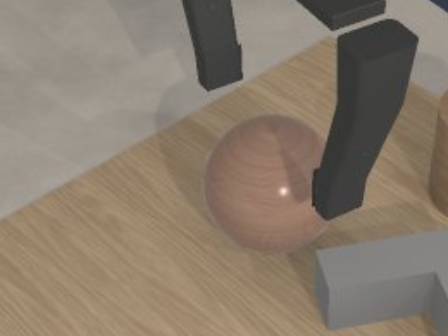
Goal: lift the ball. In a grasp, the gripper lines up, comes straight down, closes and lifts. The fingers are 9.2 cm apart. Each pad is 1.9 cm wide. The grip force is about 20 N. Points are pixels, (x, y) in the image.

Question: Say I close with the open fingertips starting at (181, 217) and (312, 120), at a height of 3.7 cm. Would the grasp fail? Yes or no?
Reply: No
